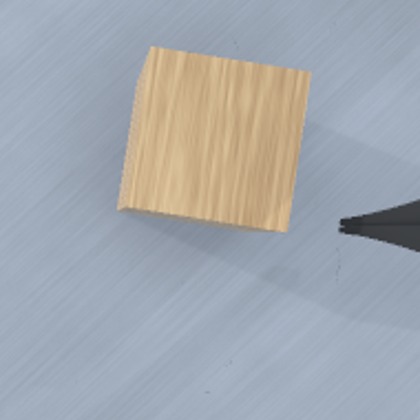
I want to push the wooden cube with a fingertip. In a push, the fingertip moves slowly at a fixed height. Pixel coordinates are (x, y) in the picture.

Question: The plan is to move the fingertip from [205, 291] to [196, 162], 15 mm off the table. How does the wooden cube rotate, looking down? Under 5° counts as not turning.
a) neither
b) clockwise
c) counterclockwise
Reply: a
